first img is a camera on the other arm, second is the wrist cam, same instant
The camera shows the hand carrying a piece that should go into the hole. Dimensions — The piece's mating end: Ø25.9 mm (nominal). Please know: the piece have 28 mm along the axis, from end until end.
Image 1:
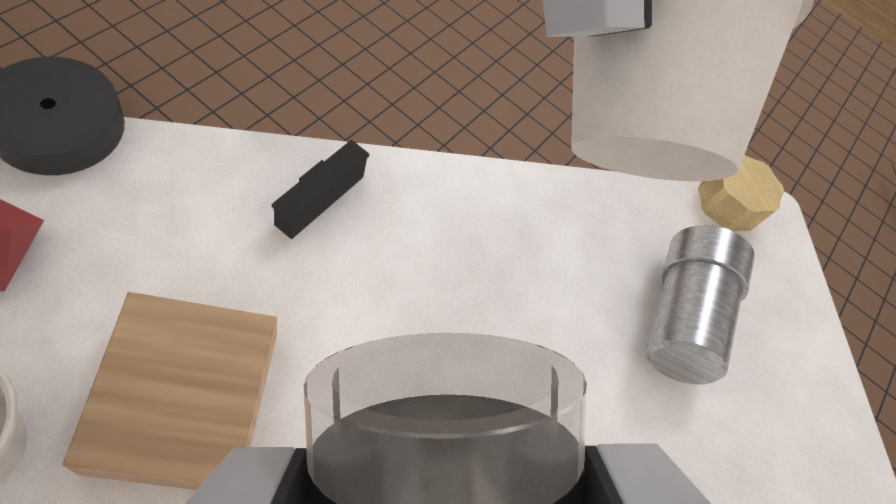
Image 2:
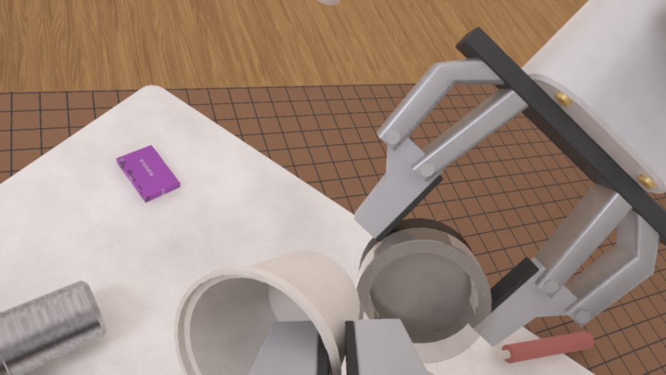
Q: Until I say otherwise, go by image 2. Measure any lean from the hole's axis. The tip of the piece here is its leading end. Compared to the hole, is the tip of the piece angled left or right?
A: Right.

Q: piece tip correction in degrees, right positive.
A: -17

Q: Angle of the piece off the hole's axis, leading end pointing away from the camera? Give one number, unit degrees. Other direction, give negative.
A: -1

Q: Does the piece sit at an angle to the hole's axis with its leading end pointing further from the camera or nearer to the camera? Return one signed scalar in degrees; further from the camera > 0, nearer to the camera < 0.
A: -1

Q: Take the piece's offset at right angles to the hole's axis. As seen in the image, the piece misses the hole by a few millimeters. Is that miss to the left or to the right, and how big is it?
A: To the left, 31.2 mm

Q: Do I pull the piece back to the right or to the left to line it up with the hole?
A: right

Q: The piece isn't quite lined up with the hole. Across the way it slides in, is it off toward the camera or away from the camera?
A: toward

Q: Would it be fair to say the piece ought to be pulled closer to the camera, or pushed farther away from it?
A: pushed

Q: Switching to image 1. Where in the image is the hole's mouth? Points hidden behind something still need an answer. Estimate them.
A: [445, 372]

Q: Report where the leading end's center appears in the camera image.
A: [651, 160]

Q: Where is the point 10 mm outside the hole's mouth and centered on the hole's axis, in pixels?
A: [444, 310]

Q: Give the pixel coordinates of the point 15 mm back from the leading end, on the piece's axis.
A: [668, 71]

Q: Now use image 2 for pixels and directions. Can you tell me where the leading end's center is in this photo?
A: [311, 298]

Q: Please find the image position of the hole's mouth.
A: [422, 303]

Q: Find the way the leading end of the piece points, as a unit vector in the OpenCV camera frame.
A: [0.39, -0.21, 0.90]

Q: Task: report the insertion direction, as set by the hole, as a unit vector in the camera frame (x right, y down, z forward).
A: [0.10, -0.22, 0.97]

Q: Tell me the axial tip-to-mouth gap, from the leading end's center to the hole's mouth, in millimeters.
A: 32.1

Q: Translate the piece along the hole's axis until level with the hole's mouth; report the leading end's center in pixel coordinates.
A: [326, 253]

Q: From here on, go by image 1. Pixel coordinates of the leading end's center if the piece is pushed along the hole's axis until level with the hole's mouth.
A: [642, 351]
